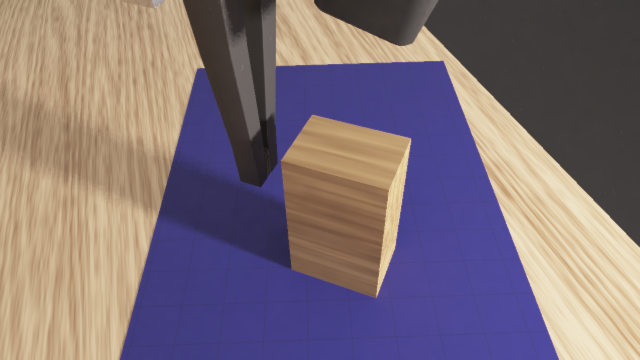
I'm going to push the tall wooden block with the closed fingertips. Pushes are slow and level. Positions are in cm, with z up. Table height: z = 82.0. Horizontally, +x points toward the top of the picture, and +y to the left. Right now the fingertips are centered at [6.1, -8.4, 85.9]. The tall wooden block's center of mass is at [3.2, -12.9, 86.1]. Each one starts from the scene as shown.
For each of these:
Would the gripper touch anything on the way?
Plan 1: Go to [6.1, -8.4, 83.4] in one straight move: No.
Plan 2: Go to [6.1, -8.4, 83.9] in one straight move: No.
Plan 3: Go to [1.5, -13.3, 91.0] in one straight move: Yes.
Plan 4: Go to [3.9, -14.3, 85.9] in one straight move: Yes.
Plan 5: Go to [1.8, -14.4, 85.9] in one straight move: Yes.
